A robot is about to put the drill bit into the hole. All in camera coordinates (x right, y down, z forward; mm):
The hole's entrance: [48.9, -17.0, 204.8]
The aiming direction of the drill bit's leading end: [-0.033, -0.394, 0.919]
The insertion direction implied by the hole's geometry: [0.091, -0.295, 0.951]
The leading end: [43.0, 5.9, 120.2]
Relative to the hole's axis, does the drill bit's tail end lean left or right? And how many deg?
7 degrees right
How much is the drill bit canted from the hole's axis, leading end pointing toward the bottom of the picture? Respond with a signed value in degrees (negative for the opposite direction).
-6
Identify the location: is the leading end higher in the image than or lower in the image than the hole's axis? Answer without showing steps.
higher
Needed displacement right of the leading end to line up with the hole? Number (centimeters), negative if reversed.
-0.20
